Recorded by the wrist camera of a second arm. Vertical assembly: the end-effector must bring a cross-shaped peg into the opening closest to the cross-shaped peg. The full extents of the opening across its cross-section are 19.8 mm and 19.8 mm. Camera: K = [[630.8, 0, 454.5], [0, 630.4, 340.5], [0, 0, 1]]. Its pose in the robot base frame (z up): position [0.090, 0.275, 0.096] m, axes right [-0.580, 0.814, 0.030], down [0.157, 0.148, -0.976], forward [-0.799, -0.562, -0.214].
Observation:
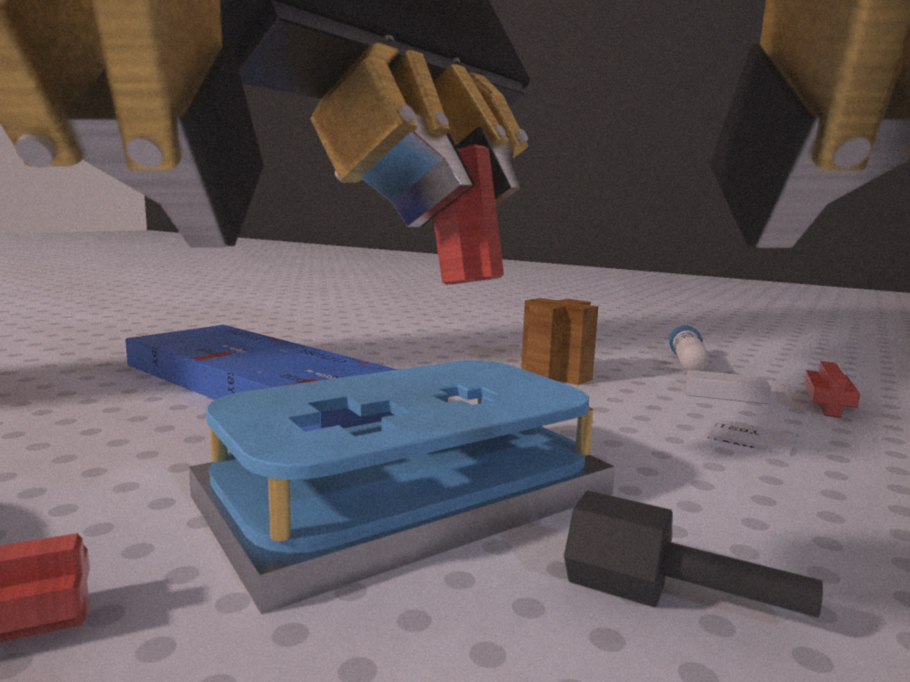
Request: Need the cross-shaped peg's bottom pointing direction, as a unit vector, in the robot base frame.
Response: [0.00, 0.19, -0.98]
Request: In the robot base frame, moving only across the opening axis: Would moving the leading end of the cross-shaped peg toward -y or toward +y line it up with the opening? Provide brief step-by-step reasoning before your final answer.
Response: Move to the right ≈ -1.3 mm, along [-0.56, 0.83, 0.00]
Move further from the camera ≈ 1.9 mm, along [-0.83, -0.56, 0.00]
y: -1.3 × 0.83 + 1.9 × -0.56 = -2.1 mm
So: -y
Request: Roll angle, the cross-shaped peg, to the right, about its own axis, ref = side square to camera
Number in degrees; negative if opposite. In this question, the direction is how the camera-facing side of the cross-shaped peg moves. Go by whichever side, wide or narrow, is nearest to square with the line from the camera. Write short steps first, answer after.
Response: Across its bottom, its midline runs from (451, 284) to (495, 278)
Square to the camera, that would run from (446, 285) to (499, 278)
So it's rolled about 34° to the left
So: -34
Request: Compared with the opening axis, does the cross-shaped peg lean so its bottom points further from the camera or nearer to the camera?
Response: nearer
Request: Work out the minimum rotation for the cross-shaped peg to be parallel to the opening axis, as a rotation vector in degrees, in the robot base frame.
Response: [-11, 0, 0]
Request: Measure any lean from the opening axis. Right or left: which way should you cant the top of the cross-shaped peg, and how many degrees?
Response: Right, 9 degrees
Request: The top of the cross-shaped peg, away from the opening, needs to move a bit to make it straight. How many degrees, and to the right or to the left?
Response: 9° to the right
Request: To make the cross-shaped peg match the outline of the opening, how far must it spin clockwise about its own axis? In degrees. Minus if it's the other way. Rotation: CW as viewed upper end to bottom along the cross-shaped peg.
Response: 20
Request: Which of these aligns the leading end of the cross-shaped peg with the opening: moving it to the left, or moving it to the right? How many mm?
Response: left, 1.3 mm
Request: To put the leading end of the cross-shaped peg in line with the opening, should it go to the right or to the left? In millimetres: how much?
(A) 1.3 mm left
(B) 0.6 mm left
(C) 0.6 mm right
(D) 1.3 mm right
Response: A
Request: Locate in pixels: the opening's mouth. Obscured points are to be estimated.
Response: (464, 394)
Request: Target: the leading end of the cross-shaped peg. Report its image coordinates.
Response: (472, 281)
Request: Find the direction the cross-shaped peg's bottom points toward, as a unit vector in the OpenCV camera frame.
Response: [0.13, 0.99, 0.10]
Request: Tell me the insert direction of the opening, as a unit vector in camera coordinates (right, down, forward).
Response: [-0.03, 0.98, 0.21]
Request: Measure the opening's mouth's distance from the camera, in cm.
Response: 21.2 cm
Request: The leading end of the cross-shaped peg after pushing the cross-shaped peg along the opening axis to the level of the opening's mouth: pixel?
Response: (468, 396)
